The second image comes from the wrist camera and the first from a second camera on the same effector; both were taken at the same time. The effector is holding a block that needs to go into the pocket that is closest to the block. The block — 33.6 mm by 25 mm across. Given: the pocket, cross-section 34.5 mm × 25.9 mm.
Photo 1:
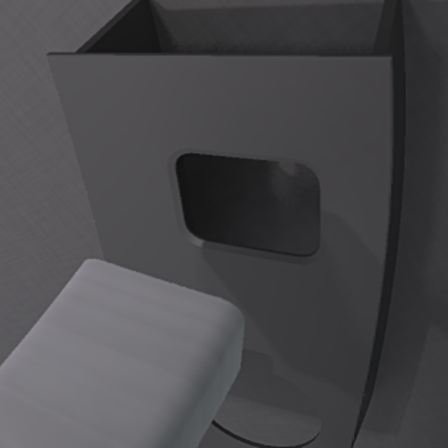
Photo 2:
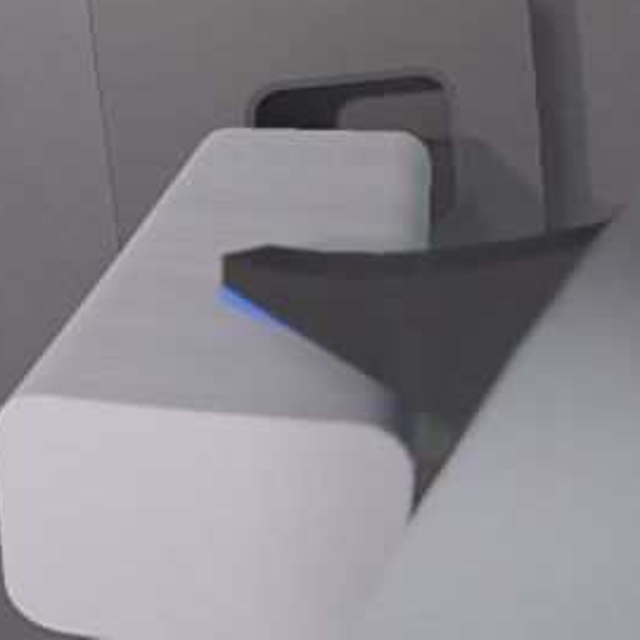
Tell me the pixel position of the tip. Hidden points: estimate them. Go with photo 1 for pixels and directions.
(162, 318)
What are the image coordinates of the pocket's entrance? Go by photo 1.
(246, 208)
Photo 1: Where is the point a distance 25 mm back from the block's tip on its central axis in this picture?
(90, 424)
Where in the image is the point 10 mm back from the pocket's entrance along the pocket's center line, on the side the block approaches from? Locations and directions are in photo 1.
(229, 238)
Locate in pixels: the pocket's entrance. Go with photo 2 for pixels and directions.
(355, 156)
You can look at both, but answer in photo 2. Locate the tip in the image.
(312, 212)
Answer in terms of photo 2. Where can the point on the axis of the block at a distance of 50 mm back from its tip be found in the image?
(258, 372)
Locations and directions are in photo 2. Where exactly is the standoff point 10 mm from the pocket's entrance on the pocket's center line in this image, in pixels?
(350, 170)
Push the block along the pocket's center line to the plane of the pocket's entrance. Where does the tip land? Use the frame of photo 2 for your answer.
(335, 158)
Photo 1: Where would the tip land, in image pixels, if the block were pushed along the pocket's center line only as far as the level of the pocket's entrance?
(232, 206)
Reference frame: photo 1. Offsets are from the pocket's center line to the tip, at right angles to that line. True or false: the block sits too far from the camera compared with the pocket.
True
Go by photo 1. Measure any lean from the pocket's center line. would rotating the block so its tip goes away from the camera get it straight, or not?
yes
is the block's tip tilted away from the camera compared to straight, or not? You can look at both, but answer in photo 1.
no
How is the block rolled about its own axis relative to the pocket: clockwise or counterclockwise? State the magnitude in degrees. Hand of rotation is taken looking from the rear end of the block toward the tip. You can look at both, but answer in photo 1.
clockwise, 7 degrees
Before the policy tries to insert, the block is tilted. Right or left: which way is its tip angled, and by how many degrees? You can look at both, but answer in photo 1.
Left, 2 degrees
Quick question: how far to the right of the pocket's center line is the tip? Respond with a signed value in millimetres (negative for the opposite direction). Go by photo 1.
-3.1
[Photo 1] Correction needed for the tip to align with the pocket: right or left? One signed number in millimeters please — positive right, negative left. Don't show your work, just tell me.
+3.1
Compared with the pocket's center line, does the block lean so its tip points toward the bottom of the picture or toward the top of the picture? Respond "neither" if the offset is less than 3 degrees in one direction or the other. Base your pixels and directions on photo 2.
up
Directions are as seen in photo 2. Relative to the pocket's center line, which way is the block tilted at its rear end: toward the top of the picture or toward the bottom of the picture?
down
